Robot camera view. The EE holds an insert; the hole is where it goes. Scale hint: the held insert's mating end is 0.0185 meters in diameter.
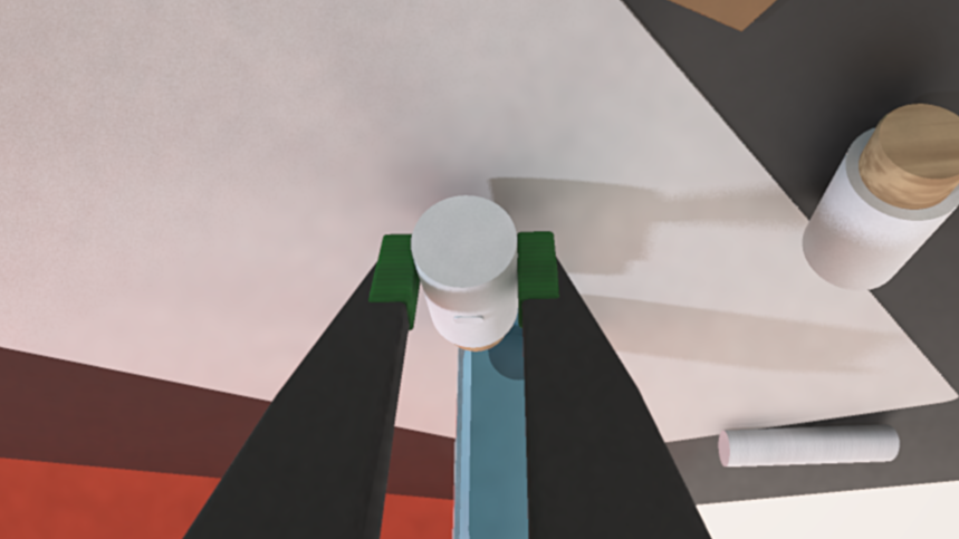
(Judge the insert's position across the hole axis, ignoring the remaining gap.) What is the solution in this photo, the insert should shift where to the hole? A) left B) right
B
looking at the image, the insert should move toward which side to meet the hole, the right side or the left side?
the right side
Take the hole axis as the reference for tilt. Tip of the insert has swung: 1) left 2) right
2
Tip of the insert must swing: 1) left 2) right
1
